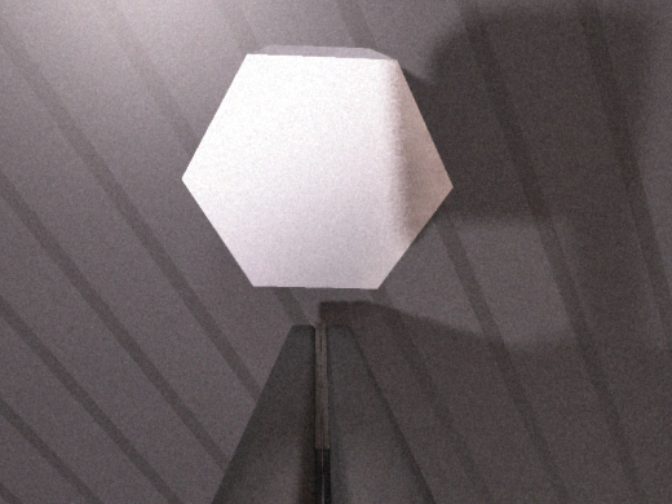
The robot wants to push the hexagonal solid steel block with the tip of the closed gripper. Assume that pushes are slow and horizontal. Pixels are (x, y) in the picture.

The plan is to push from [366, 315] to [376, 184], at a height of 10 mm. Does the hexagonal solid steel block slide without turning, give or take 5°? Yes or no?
No
